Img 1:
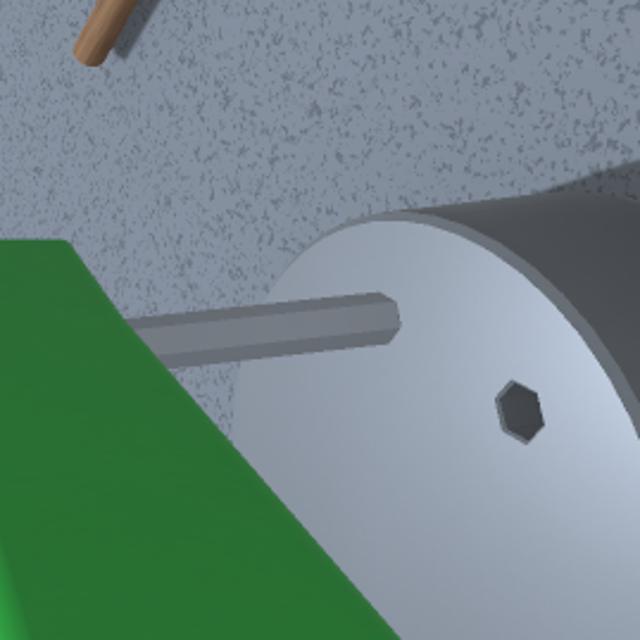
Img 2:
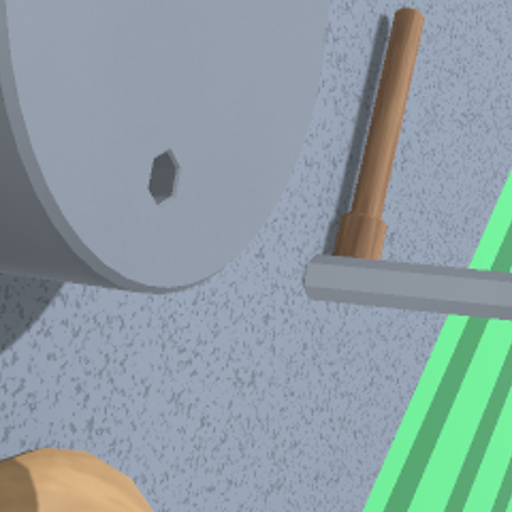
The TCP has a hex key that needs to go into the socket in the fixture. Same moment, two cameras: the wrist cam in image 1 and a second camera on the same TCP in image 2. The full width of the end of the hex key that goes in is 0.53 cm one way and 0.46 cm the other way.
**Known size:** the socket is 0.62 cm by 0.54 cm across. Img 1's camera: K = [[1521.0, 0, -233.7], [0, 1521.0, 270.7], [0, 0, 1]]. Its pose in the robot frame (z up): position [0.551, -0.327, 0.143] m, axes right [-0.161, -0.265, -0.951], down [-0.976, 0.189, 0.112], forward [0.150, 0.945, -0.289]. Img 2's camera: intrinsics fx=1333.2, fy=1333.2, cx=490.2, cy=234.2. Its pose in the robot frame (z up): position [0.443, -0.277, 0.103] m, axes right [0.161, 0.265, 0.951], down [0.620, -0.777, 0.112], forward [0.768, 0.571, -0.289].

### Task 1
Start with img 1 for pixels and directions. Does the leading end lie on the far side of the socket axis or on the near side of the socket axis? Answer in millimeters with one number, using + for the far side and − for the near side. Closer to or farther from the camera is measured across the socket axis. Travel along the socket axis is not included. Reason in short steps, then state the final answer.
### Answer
Img 1: leading end at (387, 317), socket at (519, 412)
Img 2: leading end at (310, 276), socket at (164, 178)
Let g be the gap along the axis, d the offset away from img 1's camera, and s the offset downward in img 1
s ≈ -11.5 mm
In img 1 it looks 9.5 mm out along the axis: 0.74 g + 0.67 d + 0.03 s = 9.5
In img 2 it looks 9.2 mm across the axis (down is positive): -0.78 d - 0.62 s = 9.2
Solving: g = 15.7 mm, d = -2.7 mm
=> -2.7

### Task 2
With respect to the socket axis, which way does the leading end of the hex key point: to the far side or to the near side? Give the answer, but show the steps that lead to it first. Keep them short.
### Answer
If it were straight, the hex key would be seen about 51° from end-on
It's seen about 55° from end-on
Its back end leans 55 - 51 = 4° to the far side, so its leading end points to the near side
=> Near side

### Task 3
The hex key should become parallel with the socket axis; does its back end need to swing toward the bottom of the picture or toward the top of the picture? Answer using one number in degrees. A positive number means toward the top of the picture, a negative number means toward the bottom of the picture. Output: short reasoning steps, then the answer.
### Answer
Leading end at (387, 317)
20 mm back along its center line: (205, 337)
If it were straight, that would be at (213, 342)
The difference has a component of 6.9 px toward the top of the picture
At about 10.42 px/mm, that's 6.9 / 10.42 = 0.7 mm
Its back end leans asin(0.7 / 20) = 2° that way, so its leading end points toward the bottom of the picture
=> -2
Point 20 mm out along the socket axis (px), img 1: (356, 439)
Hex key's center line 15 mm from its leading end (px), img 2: (436, 289)
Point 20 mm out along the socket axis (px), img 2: (328, 197)
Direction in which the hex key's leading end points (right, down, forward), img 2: [-0.97, -0.09, 0.23]
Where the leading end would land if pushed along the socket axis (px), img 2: (188, 260)
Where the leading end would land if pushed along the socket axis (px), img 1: (513, 299)

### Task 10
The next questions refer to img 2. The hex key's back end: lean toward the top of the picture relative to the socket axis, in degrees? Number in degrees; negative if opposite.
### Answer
+2

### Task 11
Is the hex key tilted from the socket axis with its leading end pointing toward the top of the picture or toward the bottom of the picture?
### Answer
Down
